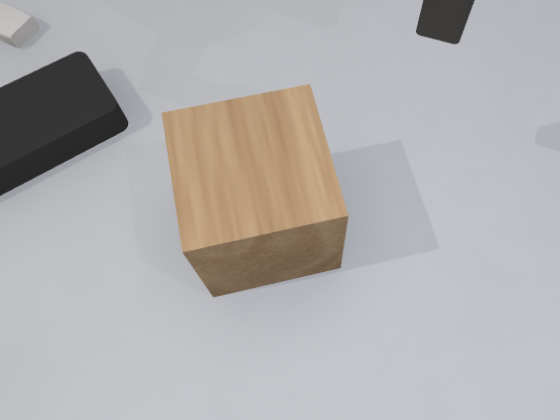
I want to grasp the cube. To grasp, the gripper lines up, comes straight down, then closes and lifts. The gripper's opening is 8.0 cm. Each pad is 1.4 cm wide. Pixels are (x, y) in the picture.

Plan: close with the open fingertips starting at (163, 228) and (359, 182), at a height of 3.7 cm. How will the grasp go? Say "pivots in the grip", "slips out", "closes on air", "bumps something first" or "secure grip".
secure grip
